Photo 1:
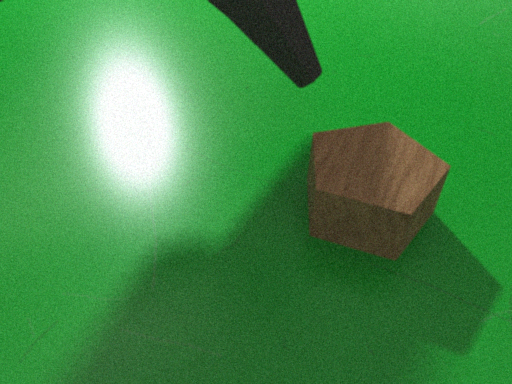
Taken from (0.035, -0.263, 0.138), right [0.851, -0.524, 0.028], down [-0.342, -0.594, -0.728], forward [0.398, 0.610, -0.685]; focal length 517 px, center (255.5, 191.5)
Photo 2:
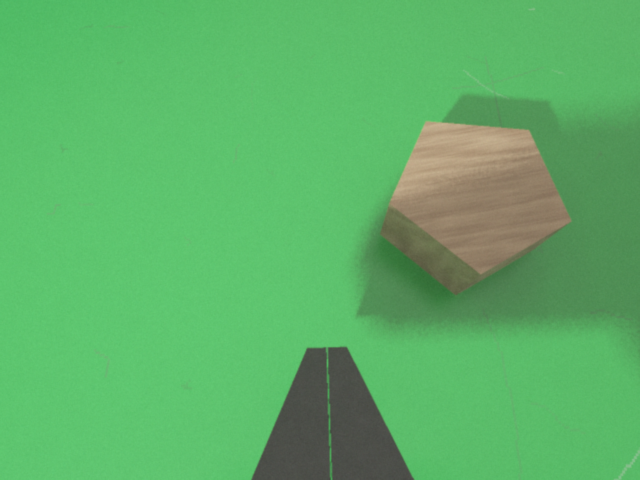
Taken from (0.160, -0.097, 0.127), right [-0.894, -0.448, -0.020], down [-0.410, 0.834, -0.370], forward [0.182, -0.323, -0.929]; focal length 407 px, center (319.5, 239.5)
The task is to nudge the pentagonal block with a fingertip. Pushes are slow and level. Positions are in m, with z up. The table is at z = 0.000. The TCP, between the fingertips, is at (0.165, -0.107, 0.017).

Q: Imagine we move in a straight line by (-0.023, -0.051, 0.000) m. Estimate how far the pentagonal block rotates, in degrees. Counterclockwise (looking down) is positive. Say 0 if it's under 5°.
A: 20
